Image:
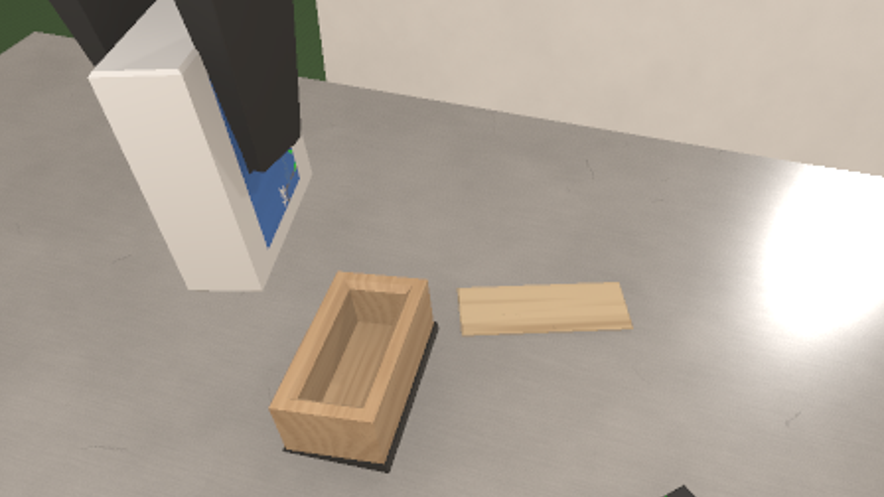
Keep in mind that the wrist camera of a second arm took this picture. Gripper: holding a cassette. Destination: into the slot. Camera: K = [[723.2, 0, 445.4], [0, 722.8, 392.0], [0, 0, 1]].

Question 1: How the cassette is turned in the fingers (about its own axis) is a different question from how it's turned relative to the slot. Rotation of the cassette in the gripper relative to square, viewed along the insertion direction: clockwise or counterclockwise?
Counterclockwise
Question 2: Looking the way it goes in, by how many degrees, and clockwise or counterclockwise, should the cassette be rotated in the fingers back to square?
It should be rotated 20° clockwise back to square.
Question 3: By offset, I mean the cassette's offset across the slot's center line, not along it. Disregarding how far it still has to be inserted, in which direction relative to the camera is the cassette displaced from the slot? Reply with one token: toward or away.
toward
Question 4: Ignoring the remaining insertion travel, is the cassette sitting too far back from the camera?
No.
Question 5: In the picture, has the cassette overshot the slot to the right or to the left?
It has overshot to the left.
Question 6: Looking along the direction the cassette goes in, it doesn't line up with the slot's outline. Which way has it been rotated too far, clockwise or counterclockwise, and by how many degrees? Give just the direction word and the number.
counterclockwise 6
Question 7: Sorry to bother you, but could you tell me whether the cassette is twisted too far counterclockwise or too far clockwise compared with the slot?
Counterclockwise
